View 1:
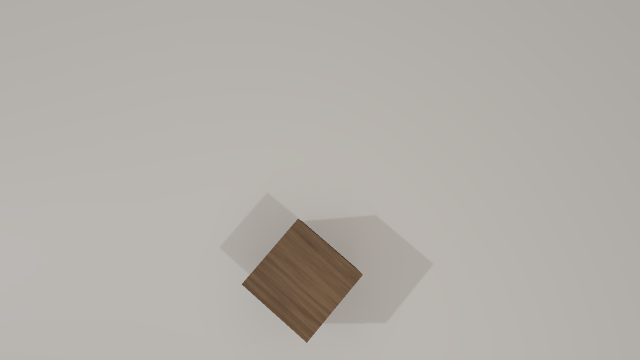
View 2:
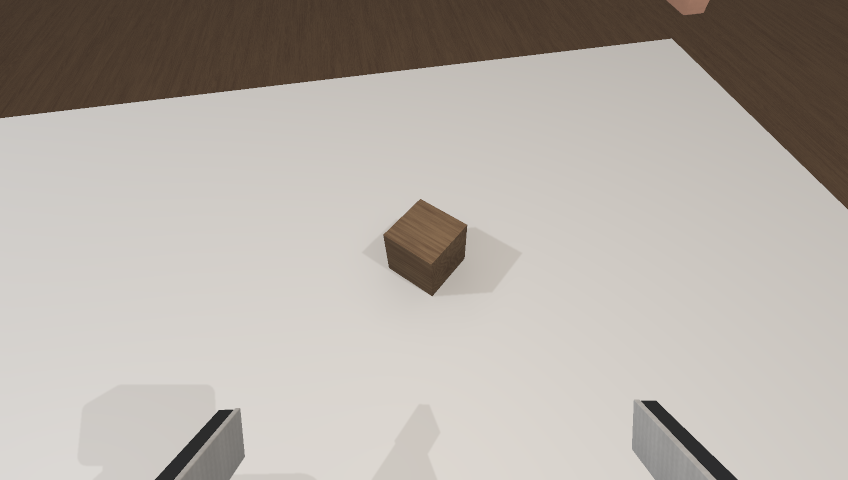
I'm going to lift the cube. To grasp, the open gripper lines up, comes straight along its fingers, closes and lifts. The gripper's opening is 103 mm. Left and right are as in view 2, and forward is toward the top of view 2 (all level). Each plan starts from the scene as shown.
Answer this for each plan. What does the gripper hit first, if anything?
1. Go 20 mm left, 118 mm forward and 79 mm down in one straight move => Nothing
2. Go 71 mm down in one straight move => Nothing
